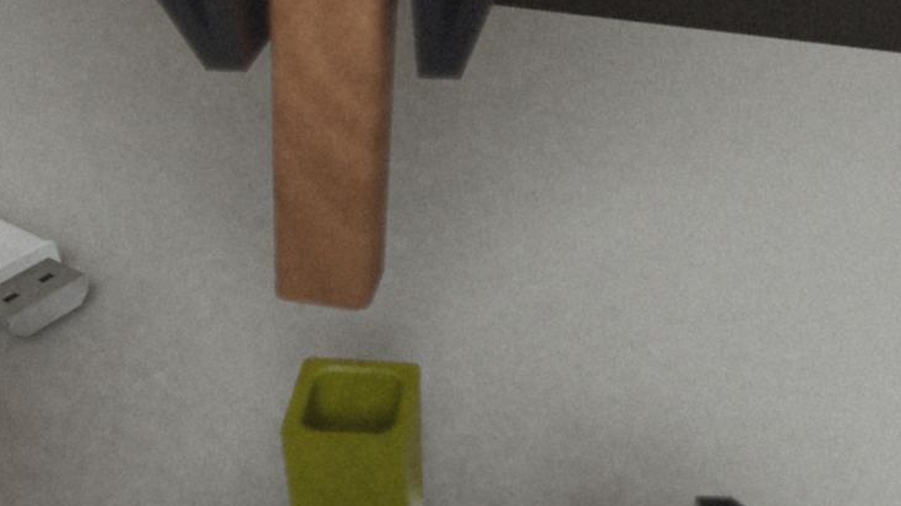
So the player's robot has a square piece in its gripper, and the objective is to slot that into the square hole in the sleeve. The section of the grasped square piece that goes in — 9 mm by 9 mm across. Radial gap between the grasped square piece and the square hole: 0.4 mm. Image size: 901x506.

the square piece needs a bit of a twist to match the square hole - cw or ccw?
ccw
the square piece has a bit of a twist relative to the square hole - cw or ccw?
cw
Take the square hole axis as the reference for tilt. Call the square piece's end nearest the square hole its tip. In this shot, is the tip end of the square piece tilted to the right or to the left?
It's tilted to the left.
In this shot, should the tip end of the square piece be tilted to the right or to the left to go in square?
It should be tilted to the right.
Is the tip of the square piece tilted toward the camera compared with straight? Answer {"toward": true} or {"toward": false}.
{"toward": true}
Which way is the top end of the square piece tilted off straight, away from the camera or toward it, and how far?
Away from the camera, 2 degrees
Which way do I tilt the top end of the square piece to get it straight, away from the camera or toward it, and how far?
Toward the camera, 2 degrees
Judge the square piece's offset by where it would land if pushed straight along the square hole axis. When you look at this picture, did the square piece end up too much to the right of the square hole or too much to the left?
left
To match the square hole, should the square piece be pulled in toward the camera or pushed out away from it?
Pushed out
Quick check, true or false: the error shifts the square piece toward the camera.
True
